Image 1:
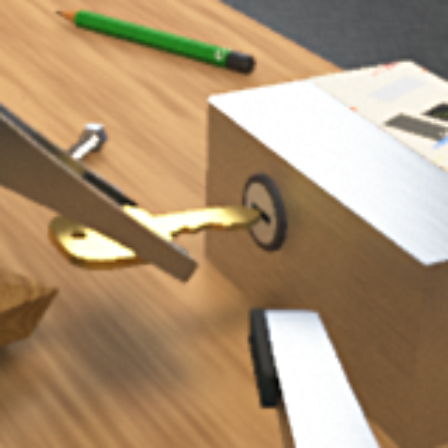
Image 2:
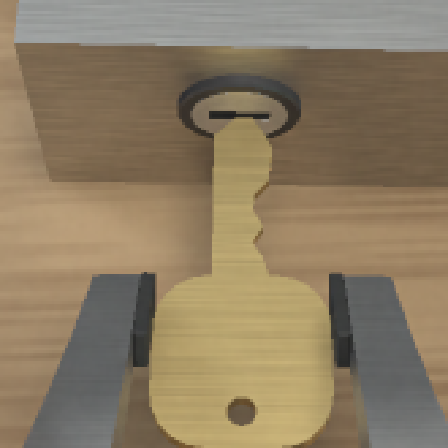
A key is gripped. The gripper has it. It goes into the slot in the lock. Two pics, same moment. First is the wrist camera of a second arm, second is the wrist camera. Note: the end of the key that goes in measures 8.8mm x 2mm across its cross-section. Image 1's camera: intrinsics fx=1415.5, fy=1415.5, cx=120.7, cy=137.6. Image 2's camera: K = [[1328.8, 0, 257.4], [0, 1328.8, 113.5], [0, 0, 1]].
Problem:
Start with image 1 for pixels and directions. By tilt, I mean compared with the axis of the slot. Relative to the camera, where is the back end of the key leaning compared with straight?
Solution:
Toward the camera

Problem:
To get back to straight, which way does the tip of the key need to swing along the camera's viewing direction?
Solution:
Toward the camera

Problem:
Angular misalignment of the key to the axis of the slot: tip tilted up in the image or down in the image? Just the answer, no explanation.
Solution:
Down

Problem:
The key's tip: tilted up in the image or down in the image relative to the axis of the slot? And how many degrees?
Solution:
Down, 3°

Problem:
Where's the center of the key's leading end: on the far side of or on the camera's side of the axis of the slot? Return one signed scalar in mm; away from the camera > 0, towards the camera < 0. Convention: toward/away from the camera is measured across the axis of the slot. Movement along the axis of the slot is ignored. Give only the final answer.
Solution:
-1
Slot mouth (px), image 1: (260, 213)
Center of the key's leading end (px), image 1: (257, 215)
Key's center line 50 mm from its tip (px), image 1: (63, 244)
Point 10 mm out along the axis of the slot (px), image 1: (223, 221)
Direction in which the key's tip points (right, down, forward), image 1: [0.91, -0.11, 0.39]
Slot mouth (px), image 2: (239, 115)
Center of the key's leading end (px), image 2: (243, 122)
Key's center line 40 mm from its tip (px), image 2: (241, 370)
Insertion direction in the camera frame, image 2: [0.01, -0.88, 0.47]
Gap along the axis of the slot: 1 mm
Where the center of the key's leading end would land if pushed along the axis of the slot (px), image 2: (243, 115)
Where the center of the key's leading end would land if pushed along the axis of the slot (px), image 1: (262, 214)
